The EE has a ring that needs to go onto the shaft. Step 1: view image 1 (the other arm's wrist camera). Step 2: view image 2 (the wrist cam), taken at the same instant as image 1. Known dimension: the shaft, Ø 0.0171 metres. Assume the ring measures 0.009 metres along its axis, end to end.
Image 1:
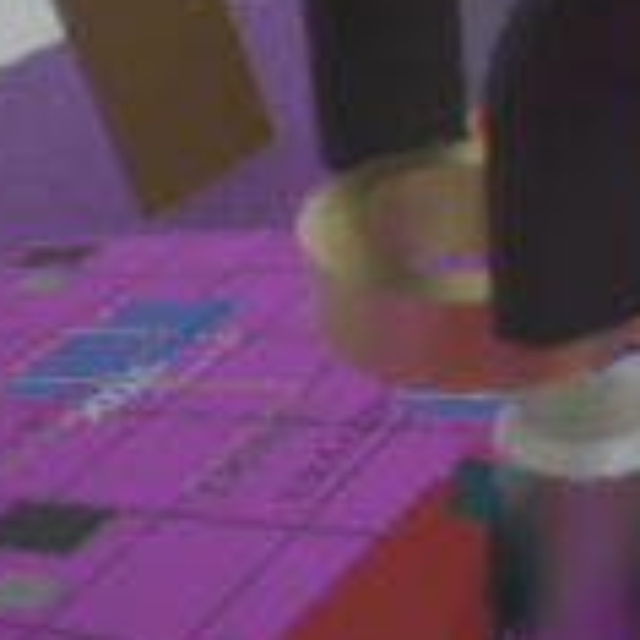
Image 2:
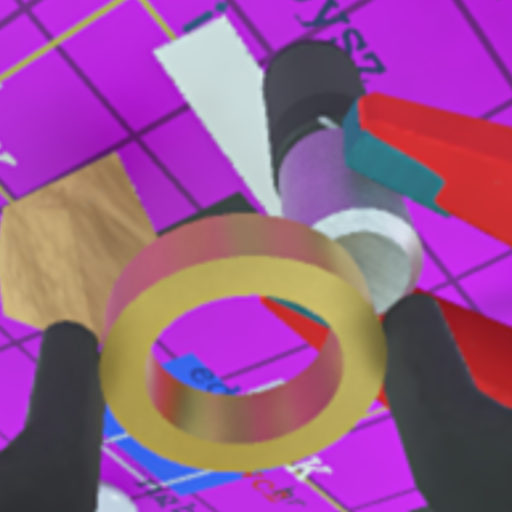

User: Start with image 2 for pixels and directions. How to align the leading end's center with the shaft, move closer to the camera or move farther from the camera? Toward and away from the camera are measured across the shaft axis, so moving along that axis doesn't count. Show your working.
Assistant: Image 2: leading end at x=238, y=326, shaft at x=358, y=276
Image 1: leading end at x=479, y=303, shaft at x=586, y=406
Let g be the gap along the axis, d the offset away from image 2's camera, and s the offset to the right in image 2
s ≈ -15.1 mm
In image 2 it looks 2.6 mm out along the axis: 0.56 g + 0.82 d + 0.1 s = 2.6
In image 1 it looks 10.1 mm out along the axis: 0.86 g - 0.29 d - 0.42 s = 10.1
Solving: g = 4.9 mm, d = 1.6 mm
=> closer
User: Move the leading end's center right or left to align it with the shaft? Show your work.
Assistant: Leading end at x=238, y=326, shaft at x=358, y=276
Gap along the axis ≈ 4.9 mm
Pushed straight on, it lands at x=238, y=303
Its miss has a component of 122.9 px left
Scale that way ≈ 8.12 px/mm
Offset = 122.9 / 8.12 = 15.1 mm
=> right
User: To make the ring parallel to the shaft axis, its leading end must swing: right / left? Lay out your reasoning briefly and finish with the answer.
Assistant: Leading end at x=238, y=326
10 mm back along its center line: x=245, y=378
If it were straight, that would be at x=239, y=377
The difference has a component of 5.6 px right
At about 9.11 px/mm, that's 5.6 / 9.11 = 0.6 mm
Its rear end leans asin(0.6 / 10) = 3° that way, so its leading end points left
=> right
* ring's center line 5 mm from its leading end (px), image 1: x=476, y=256
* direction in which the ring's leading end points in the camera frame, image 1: [-0.01, 0.84, 0.54]
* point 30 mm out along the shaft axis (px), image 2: x=397, y=440
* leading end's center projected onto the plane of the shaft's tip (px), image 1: x=482, y=348
